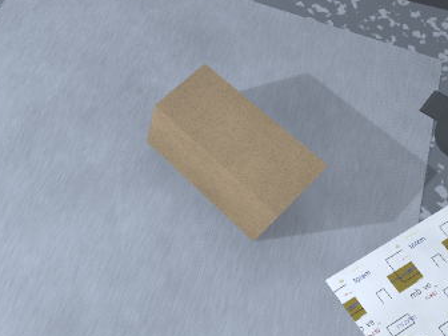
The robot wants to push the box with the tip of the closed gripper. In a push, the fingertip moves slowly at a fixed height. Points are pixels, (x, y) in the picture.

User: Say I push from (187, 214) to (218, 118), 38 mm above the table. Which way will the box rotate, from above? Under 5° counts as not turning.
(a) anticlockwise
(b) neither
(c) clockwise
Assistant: c
